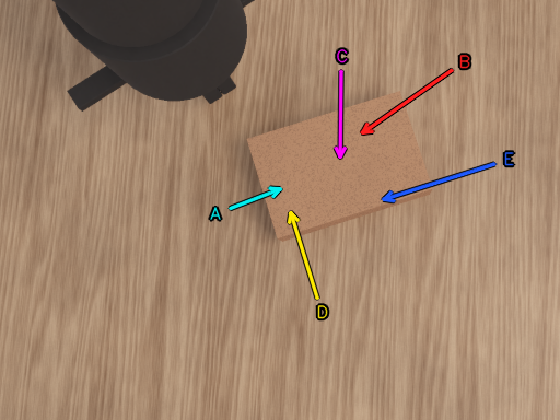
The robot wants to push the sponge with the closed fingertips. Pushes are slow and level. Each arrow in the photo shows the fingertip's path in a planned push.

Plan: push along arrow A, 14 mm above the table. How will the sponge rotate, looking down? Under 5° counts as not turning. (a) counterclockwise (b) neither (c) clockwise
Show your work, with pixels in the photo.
The push goes from (230, 208) to (279, 189).
In the photo, it goes mostly right.
The center of mass is at (340, 167).
The push's line passes through the center of mass.
Pushing right, through the center of mass, slides it with almost no turn.
Answer: b
